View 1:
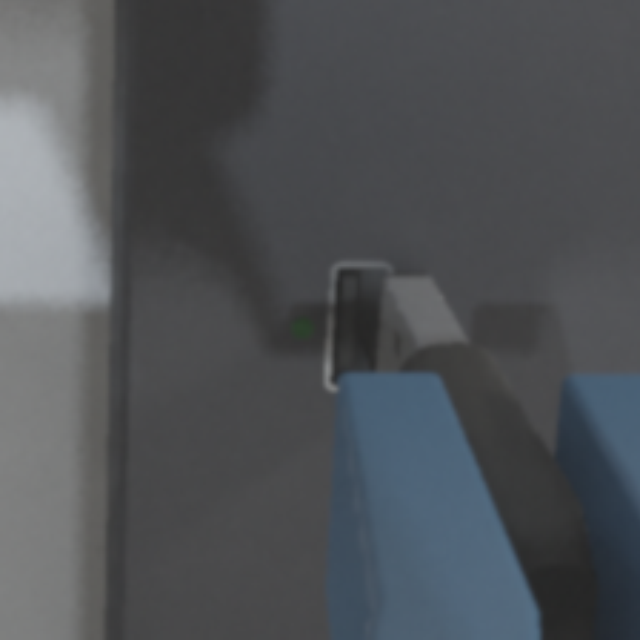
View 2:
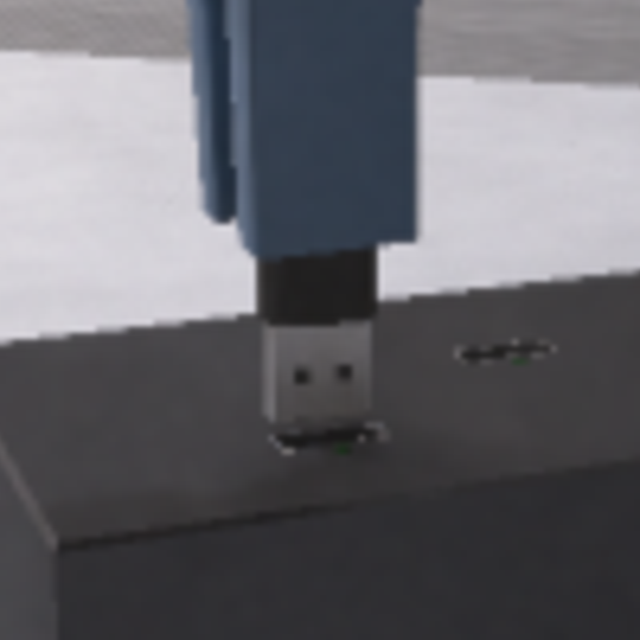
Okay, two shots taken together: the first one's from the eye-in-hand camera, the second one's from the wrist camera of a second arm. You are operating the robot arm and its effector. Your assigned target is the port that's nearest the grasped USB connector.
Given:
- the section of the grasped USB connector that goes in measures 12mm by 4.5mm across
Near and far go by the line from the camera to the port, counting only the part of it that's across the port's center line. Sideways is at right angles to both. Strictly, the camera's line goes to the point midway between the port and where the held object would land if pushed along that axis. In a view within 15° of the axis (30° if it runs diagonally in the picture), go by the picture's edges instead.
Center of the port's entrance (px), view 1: (358, 327)
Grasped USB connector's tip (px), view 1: (401, 333)
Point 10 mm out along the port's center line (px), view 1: (380, 385)
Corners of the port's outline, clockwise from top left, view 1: (335, 266), (389, 266), (380, 386), (328, 386)
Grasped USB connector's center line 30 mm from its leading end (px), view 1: (517, 558)
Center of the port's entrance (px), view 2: (329, 436)
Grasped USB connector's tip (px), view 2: (318, 415)
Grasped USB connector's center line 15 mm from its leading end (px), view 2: (317, 294)
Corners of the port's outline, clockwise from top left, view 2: (273, 437), (373, 424), (386, 436), (285, 450)
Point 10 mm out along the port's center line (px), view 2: (327, 357)
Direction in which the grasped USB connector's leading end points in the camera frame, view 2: [-0.02, 0.98, 0.20]
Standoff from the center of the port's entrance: 1.5 mm
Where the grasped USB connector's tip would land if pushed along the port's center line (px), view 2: (318, 427)
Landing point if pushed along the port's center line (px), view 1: (398, 324)
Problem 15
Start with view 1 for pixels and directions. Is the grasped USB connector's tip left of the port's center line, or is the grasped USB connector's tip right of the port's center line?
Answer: Right
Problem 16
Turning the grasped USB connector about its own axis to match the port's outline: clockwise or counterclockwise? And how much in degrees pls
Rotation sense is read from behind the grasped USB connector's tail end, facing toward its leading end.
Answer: 0 degrees
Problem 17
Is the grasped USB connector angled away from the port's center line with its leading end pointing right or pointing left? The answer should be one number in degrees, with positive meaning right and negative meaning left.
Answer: -3
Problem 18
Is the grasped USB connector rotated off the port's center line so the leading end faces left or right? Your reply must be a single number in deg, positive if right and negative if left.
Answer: -3
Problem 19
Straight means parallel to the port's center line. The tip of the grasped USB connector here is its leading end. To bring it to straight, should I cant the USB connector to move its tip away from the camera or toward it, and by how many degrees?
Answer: Tip away from the camera, 4°
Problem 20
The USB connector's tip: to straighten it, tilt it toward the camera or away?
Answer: Away, by 4°.
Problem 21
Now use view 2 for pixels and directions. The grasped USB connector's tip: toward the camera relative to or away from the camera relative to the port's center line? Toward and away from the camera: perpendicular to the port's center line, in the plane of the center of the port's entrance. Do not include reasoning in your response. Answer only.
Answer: Away
